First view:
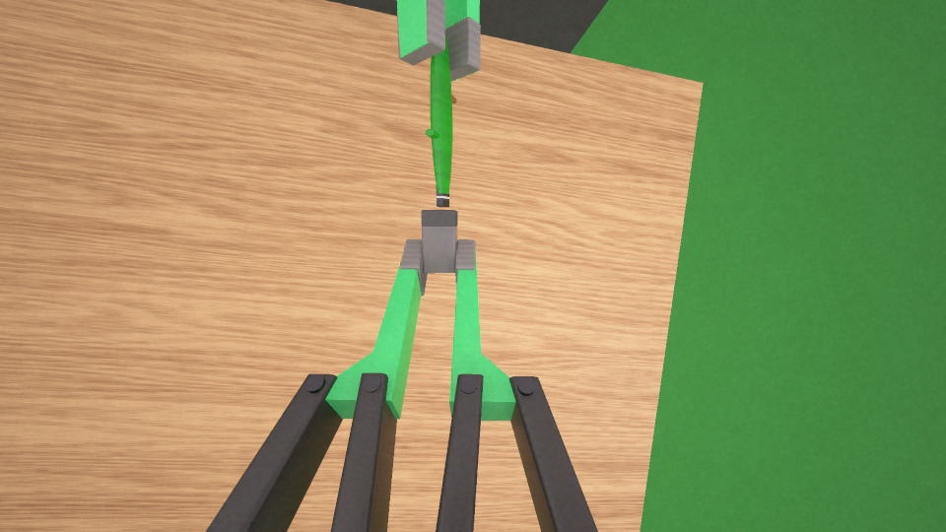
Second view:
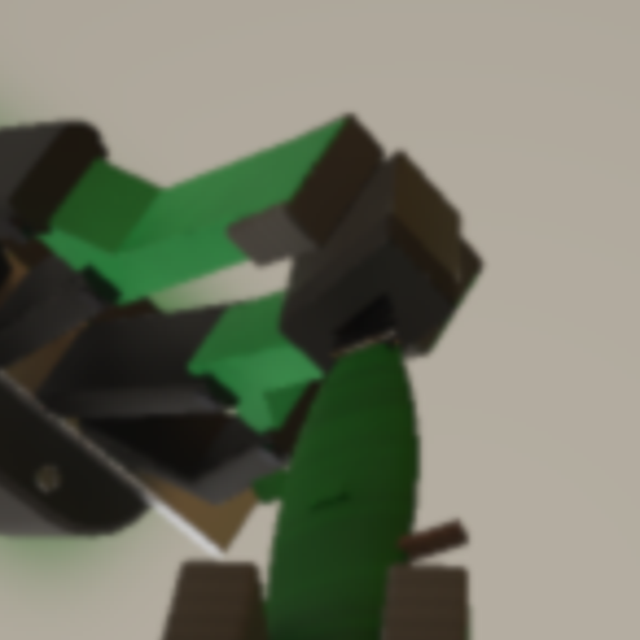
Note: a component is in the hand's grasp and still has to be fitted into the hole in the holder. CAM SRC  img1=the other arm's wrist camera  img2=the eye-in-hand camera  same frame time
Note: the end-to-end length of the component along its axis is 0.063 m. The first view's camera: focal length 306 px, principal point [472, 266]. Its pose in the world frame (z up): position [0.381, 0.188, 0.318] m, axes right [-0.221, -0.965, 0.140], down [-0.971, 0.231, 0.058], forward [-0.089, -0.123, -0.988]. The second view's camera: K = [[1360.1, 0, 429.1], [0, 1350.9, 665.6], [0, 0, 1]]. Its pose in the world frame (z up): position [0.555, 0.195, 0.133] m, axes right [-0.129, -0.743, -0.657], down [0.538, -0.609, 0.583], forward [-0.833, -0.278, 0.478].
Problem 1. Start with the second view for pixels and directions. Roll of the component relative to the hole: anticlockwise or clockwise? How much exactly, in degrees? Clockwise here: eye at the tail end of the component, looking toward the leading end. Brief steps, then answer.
Across its leading end, its midline runs from [338, 347] to [399, 324]
Matched to the hole, that would run from [344, 355] to [393, 317]
So it's rolled about 17° clockwise
So: clockwise, 17°
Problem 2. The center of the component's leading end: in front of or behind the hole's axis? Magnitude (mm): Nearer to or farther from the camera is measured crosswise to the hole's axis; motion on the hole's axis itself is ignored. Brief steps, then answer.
The second view: leading end at [368, 336], hole at [366, 320]
The first view: leading end at [443, 207], hole at [440, 210]
Let g be the gap along the axis, d the offset away from the second view's camera, and s the offset to the right in the second view
s ≈ 0.5 mm
In the second view it looks 1.8 mm out along the axis: 0.52 g + 0.86 d = 1.8
In the first view it looks 1.2 mm out along the axis: 1.0 g + 0.02 d - 0.01 s = 1.2
Solving: g = 1.2 mm, d = 1.4 mm
So: behind, 1.4 mm
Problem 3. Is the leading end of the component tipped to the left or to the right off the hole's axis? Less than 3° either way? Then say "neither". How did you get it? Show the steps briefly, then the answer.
Leading end at [368, 336]
50 mm back along its center line: [331, 612]
If it were straight, that would be at [331, 612]
The difference has a component of 0.0 px to the left
At about 10.43 px/mm, that's 0.0 / 10.43 = 0.0 mm
Its tail end leans asin(0.0 / 50) = 0° that way
So: neither
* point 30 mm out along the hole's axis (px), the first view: [438, 131]
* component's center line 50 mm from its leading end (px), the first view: [441, 71]
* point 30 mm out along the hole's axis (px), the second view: [345, 467]
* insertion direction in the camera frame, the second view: [0.04, -0.71, 0.71]
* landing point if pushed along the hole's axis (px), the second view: [369, 331]
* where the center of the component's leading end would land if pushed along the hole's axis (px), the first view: [443, 210]
